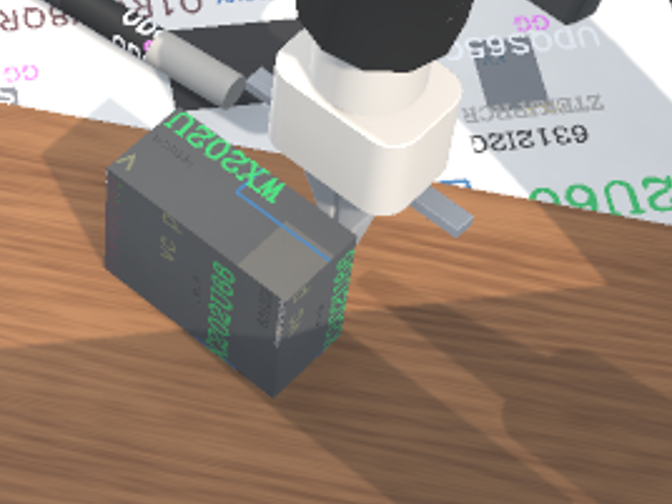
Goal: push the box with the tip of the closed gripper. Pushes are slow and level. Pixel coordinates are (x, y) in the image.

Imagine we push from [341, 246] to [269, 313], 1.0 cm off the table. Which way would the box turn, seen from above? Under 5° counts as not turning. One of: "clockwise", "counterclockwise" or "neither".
clockwise
